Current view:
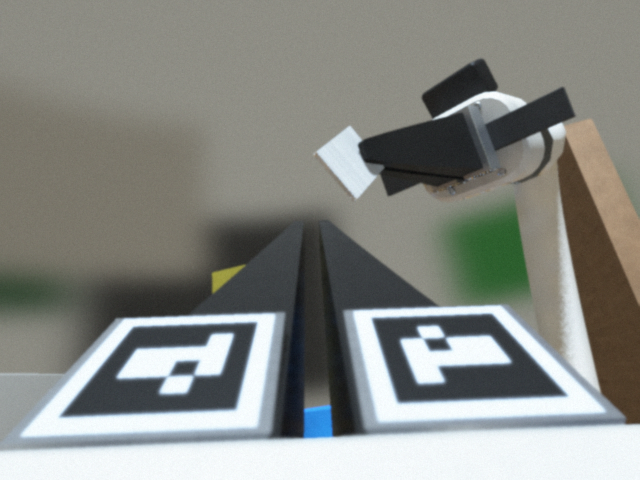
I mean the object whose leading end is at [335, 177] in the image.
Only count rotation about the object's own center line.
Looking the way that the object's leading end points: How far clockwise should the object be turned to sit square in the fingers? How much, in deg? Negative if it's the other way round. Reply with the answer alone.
-9
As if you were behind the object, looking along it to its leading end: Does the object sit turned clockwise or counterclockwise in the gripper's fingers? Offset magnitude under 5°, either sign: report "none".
Clockwise
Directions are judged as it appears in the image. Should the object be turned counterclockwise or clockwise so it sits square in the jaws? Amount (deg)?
Clockwise, 9°
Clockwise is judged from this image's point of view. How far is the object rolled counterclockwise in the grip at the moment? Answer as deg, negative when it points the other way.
9
